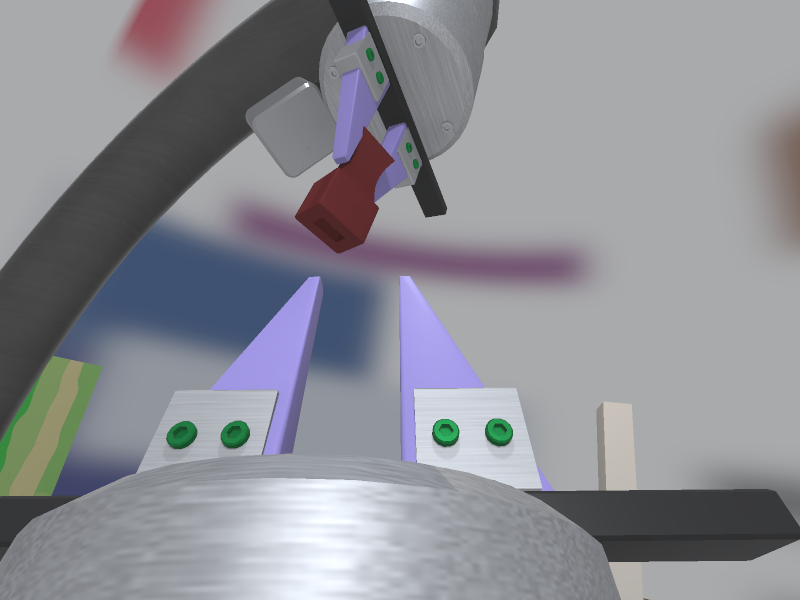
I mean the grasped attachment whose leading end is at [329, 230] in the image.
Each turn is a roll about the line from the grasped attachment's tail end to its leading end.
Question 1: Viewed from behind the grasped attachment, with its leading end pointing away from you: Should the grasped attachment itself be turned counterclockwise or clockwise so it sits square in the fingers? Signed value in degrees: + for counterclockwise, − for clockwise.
+18
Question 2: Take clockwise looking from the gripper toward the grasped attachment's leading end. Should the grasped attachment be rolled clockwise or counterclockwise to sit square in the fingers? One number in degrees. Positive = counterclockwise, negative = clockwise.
+18
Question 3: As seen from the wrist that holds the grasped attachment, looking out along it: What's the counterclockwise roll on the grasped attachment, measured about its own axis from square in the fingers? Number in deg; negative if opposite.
-18
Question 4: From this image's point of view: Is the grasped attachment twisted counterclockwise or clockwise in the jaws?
Counterclockwise
